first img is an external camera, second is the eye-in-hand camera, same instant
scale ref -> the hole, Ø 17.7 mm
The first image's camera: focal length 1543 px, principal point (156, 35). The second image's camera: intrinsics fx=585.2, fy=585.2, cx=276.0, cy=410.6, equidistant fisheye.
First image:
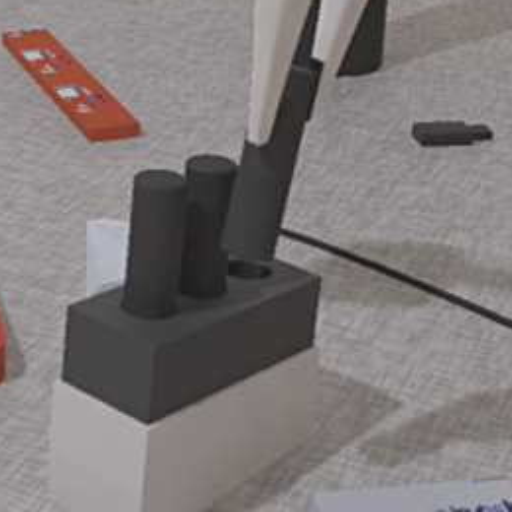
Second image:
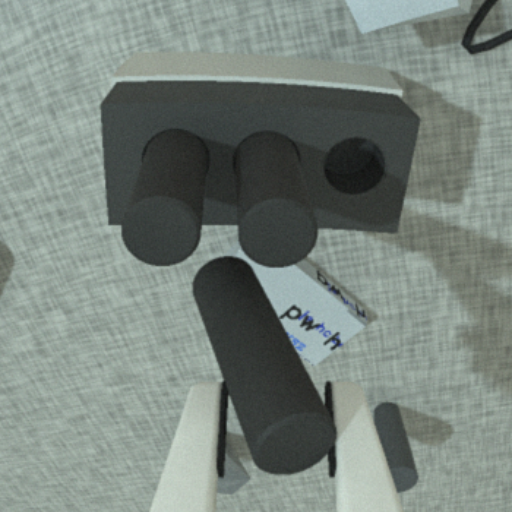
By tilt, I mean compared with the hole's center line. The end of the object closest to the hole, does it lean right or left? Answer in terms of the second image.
It leans left.

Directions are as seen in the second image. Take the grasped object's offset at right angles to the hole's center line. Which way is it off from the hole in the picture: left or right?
Left

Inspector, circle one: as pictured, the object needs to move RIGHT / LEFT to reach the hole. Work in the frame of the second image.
Right

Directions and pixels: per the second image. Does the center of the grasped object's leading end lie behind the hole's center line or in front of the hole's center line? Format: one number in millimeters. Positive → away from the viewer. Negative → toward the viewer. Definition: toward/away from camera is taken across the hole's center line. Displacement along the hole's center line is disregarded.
15.2

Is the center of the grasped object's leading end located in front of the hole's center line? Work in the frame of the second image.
no

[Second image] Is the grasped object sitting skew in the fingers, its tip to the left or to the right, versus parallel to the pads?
left
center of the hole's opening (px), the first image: (246, 268)
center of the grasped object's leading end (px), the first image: (246, 254)
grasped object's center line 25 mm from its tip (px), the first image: (264, 177)
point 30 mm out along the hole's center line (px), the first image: (255, 186)
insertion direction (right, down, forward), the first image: [-0.09, 0.96, 0.25]
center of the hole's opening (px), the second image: (355, 167)
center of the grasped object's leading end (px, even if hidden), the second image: (223, 282)
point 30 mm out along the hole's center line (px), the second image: (378, 214)
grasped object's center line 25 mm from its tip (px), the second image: (247, 337)
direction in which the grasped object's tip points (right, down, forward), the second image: [-0.30, -0.68, 0.67]
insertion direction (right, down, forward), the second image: [-0.07, -0.71, 0.70]
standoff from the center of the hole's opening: 23.3 mm
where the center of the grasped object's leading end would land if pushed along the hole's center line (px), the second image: (223, 240)
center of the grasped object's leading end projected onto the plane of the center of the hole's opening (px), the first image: (239, 323)

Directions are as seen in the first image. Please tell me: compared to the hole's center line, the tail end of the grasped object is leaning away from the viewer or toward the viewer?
away

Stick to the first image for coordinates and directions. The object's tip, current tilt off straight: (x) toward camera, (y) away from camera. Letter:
x
